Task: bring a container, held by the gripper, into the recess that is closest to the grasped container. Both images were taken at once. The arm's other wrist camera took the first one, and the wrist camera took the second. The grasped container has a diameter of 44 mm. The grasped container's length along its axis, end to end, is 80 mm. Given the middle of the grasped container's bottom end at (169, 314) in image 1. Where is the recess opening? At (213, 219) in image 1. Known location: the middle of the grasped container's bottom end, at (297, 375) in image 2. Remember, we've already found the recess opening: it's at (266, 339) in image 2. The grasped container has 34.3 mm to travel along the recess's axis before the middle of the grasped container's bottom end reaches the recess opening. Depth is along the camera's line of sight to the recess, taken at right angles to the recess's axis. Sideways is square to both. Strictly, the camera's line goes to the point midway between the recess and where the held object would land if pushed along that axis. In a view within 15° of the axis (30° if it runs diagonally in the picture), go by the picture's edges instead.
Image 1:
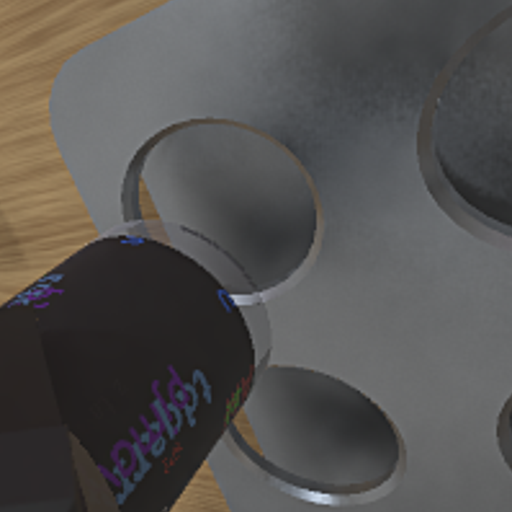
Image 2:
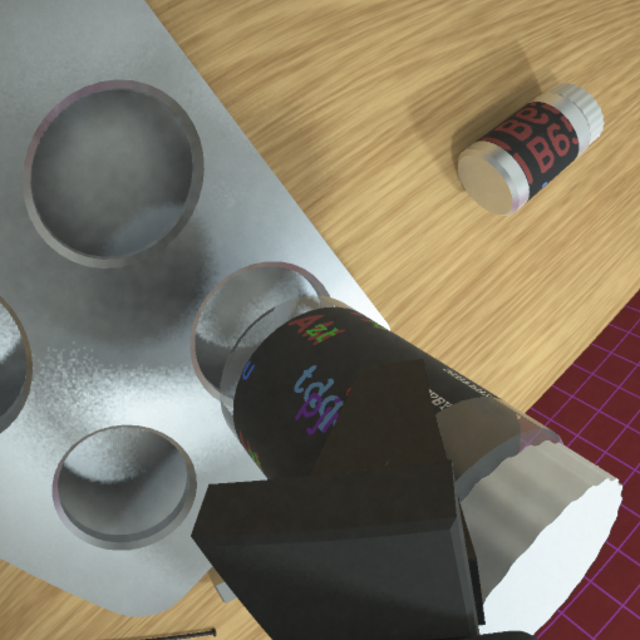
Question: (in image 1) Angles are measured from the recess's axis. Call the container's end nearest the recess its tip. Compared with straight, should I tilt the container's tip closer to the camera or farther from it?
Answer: Closer to the camera.

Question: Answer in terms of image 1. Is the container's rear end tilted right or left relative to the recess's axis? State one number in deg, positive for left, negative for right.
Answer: 5

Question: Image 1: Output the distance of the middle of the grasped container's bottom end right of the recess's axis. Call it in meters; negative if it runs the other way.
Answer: 0.005

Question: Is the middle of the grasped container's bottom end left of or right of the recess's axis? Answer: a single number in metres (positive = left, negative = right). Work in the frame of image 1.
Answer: -0.005

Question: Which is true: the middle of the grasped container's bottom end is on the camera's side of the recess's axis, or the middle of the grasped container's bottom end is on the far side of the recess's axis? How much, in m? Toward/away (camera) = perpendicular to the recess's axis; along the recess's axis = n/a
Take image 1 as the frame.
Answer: Far side, 0.002 m

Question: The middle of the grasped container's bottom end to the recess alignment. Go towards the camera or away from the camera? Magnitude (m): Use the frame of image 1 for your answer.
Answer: Towards, 0.002 m
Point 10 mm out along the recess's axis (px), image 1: (197, 238)
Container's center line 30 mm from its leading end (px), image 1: (90, 393)
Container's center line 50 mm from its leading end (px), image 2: (425, 488)
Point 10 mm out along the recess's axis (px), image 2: (278, 350)
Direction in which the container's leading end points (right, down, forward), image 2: [-0.64, -0.41, 0.65]
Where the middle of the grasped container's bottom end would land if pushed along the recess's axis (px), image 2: (252, 331)
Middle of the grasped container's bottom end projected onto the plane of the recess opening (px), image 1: (226, 238)
